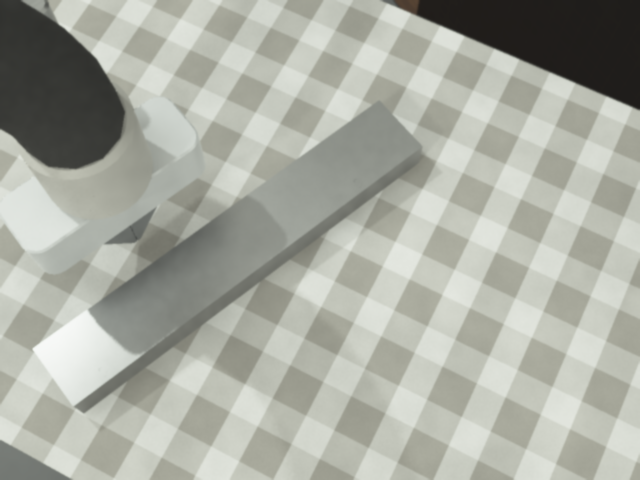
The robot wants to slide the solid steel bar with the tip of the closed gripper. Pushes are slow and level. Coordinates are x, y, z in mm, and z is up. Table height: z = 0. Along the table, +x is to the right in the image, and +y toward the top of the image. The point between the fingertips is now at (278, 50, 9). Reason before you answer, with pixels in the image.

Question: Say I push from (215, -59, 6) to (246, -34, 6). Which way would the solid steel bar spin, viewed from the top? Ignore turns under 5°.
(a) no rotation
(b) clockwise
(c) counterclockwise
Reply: Center of mass: (237, 250)
Path: (9, 422) to (69, 378)
The line of the push goes through the center of mass.
That leaves almost no lever to turn it.
Answer: a
